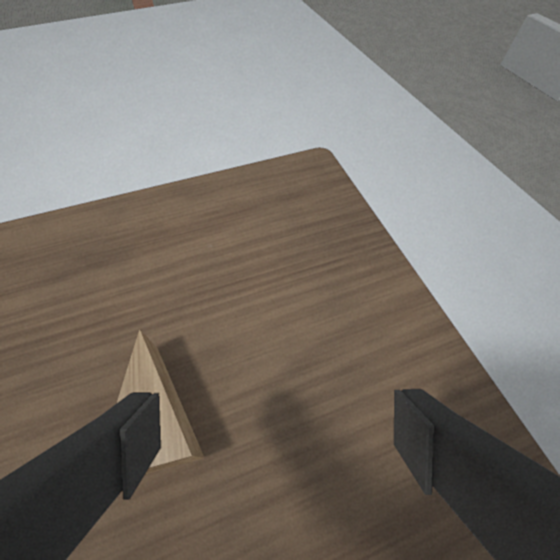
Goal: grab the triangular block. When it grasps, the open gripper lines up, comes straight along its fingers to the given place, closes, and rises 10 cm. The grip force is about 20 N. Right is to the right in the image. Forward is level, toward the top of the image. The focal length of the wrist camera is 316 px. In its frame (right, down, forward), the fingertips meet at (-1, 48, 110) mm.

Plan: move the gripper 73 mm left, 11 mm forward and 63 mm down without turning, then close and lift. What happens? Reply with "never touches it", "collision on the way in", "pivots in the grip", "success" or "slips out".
success

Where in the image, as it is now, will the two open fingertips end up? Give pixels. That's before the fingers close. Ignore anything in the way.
(66, 414) and (218, 412)

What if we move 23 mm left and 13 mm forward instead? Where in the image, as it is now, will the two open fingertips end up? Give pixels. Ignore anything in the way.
(104, 382) and (324, 379)

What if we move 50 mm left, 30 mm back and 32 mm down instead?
(42, 515) and (253, 512)

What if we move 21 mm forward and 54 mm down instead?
(201, 390) and (354, 389)

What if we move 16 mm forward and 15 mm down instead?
(179, 383) and (374, 381)

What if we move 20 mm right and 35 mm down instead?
(230, 431) and (412, 428)
